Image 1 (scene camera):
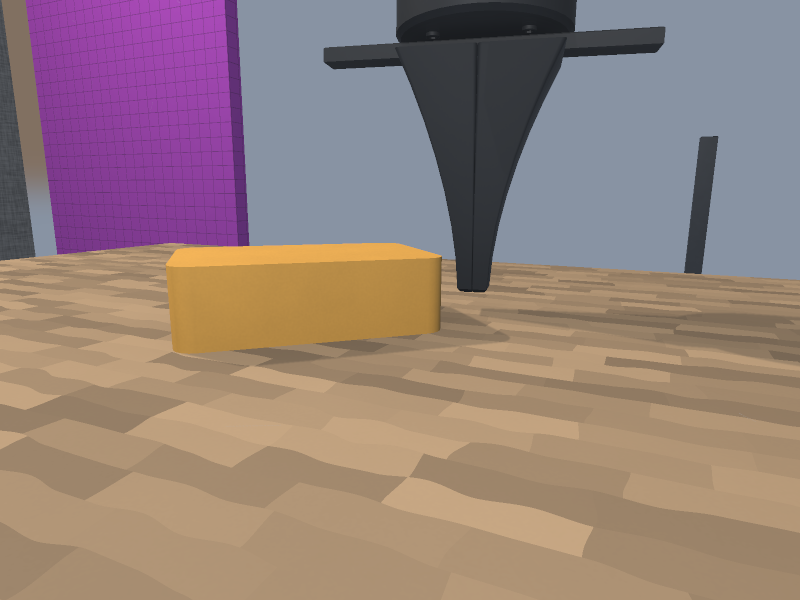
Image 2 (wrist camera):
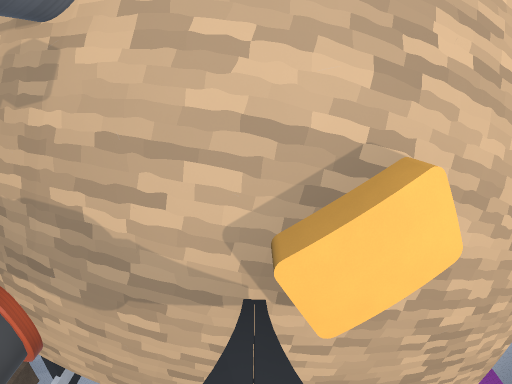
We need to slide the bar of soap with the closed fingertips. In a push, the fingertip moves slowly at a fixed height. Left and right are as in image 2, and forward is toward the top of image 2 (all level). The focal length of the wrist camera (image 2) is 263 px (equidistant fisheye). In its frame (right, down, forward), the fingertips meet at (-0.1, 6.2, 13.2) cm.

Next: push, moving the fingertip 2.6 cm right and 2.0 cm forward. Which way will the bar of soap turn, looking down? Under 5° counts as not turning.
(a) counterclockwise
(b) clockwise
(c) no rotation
c

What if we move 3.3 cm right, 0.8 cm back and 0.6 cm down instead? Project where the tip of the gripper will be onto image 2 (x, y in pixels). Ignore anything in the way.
(311, 309)
